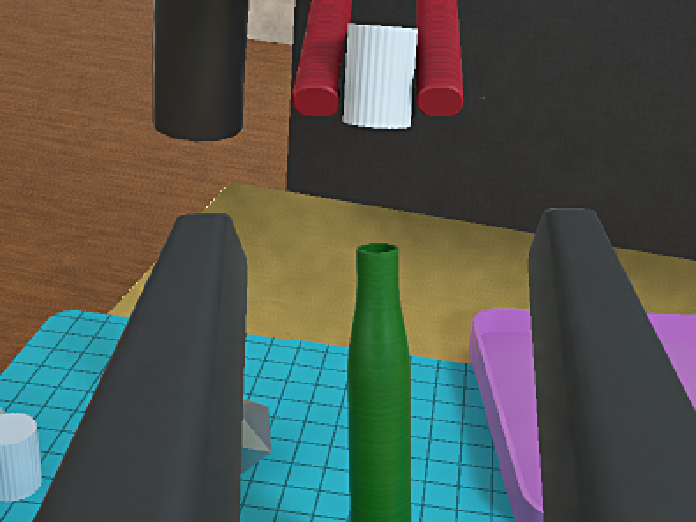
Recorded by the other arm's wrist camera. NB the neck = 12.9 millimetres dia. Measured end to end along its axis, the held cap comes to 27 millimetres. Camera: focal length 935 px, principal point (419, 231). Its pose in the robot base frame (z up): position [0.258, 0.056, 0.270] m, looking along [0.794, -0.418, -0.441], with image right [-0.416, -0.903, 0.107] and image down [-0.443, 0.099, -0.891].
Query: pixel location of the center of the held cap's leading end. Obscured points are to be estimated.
(376, 123)
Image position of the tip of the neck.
(377, 248)
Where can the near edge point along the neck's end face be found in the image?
(377, 253)
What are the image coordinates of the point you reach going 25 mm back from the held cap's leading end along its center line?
(382, 35)
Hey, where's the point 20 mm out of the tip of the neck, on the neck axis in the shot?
(376, 182)
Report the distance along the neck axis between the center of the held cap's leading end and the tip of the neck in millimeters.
37.3 mm
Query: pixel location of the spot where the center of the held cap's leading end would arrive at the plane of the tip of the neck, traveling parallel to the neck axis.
(377, 248)
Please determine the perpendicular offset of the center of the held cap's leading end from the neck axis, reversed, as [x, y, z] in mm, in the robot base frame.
[0.1, 0.1, 0.0]
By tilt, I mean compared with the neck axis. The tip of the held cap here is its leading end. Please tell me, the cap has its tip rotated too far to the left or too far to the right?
Too far to the left.
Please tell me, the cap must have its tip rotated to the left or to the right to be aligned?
To the right.
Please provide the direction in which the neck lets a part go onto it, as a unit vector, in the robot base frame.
[-0.25, 0.00, -0.97]
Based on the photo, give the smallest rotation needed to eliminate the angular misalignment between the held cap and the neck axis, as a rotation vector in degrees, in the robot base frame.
[-4, 2, 1]
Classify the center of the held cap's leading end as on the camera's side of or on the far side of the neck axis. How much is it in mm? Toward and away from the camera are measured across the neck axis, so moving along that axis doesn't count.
camera's side, 0.1 mm
